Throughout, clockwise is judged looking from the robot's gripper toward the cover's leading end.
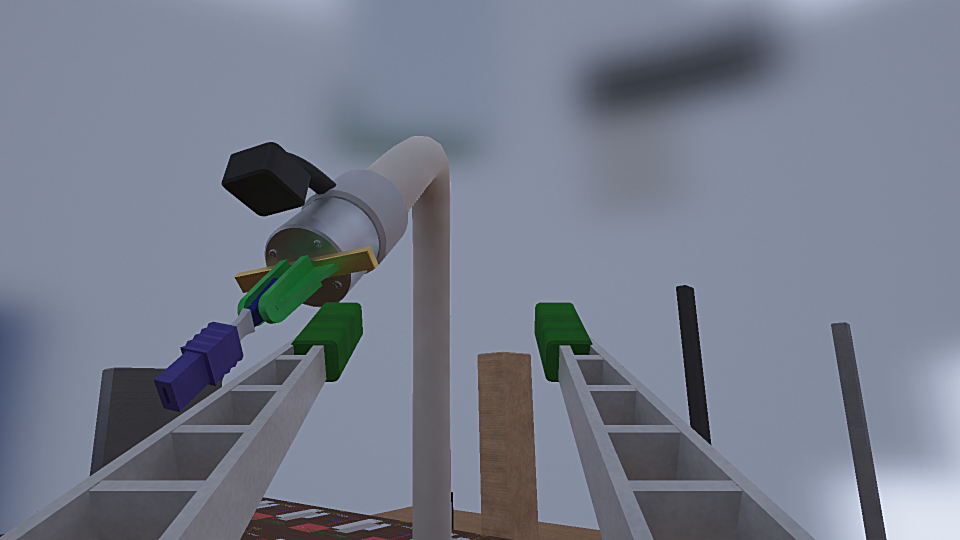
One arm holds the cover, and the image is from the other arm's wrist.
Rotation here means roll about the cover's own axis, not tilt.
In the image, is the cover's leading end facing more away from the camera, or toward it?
Toward
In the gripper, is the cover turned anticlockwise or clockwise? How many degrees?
19.4 degrees anticlockwise
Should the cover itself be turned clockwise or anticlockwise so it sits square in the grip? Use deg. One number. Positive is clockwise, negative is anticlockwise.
19.4
